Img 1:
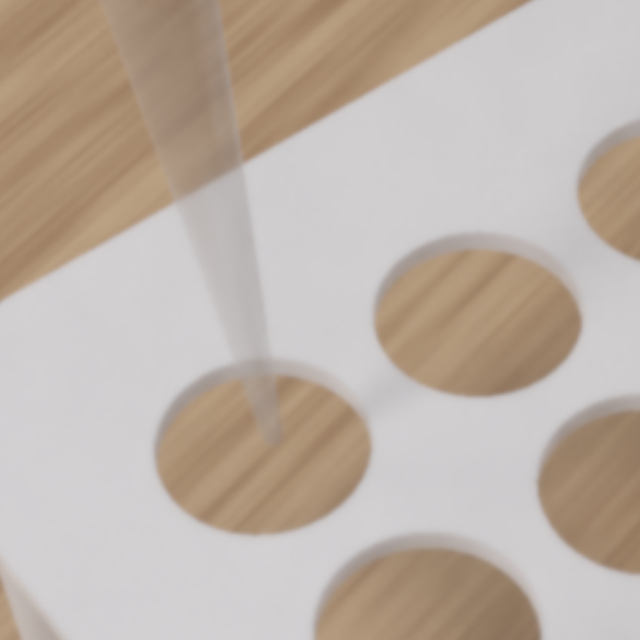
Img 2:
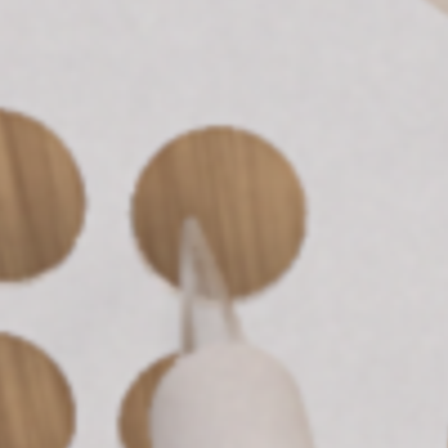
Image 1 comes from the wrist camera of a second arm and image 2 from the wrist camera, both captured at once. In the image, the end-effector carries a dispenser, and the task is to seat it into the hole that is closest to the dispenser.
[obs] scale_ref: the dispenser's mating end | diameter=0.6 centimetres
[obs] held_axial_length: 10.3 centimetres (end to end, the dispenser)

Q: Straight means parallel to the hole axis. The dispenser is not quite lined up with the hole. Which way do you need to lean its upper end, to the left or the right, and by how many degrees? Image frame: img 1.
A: To the right, 5°
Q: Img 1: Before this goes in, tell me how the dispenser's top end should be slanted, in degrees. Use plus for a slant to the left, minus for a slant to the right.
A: -5°
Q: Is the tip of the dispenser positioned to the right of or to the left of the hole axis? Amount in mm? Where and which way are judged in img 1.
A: Right, 0.6 mm
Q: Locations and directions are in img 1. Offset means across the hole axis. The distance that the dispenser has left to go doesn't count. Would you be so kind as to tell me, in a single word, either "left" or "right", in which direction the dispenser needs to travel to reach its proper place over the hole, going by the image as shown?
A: left
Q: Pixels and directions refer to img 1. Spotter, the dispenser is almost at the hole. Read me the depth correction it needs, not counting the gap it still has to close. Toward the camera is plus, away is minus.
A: -1.7 mm
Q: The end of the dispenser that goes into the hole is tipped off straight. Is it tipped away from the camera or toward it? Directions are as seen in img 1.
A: toward
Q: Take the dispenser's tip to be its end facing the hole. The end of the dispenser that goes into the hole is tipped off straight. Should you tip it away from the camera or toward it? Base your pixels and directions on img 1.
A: away
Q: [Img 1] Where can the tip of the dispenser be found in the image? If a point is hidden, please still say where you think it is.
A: x=273, y=438
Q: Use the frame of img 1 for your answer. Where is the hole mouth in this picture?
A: x=263, y=444
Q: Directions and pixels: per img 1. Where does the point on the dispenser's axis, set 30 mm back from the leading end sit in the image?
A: x=168, y=31
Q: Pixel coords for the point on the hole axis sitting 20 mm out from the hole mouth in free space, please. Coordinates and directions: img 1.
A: x=232, y=225
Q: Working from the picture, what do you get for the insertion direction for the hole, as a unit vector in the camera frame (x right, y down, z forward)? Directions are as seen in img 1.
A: [0.02, 0.53, 0.85]
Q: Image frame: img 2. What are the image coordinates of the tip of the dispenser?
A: x=190, y=225
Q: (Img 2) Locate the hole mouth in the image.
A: x=217, y=219
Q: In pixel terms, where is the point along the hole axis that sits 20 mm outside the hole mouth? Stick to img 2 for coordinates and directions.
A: x=194, y=313
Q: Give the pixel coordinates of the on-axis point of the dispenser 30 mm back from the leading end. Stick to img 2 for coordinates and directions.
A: x=219, y=379
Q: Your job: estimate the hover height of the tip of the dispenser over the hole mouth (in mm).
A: 2.8 mm
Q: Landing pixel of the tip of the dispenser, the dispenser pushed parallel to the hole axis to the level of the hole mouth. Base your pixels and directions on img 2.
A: x=194, y=213
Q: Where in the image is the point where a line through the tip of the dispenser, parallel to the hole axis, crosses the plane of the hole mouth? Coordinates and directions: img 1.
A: x=276, y=466
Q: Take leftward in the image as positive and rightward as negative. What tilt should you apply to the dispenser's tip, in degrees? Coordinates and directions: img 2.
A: -8°
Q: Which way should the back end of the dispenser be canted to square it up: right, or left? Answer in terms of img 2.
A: It should be canted left.
